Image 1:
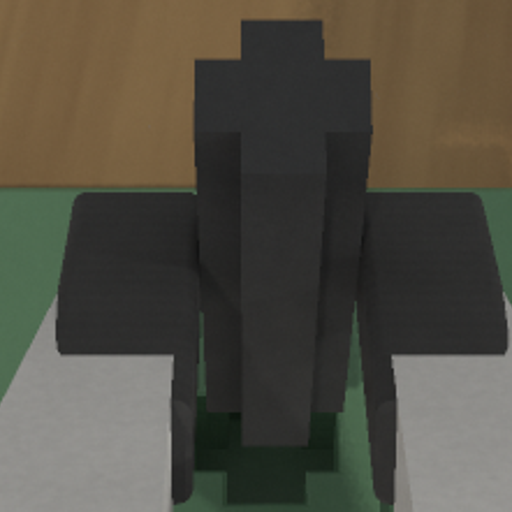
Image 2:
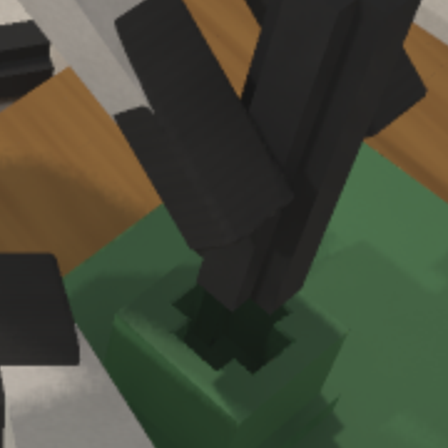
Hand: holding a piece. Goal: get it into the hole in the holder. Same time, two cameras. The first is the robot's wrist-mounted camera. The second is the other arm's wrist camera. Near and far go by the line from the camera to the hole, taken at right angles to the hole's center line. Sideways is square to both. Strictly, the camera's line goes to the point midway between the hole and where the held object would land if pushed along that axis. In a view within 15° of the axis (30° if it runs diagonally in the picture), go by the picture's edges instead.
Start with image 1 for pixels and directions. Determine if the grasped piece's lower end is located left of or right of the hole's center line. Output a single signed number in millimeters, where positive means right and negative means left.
+0.7

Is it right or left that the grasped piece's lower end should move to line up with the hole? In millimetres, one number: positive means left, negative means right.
+0.7

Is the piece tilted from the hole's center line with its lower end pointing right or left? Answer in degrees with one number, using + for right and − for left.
0
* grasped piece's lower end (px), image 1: [275, 381]
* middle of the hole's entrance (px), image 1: [266, 432]
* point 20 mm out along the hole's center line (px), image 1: [267, 349]
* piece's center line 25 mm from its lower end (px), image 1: [278, 260]
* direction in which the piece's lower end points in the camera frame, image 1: [0.00, 0.51, 0.86]
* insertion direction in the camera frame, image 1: [0.00, 0.50, 0.87]
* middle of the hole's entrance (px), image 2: [231, 321]
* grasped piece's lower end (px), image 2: [247, 269]
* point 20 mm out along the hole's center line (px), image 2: [263, 230]
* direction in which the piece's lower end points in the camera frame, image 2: [0.01, 0.61, 0.79]
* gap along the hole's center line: 12.5 mm
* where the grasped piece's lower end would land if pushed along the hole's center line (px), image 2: [228, 324]
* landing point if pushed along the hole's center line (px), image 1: [273, 431]

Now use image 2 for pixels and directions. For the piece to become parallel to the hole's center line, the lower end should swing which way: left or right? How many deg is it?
0°
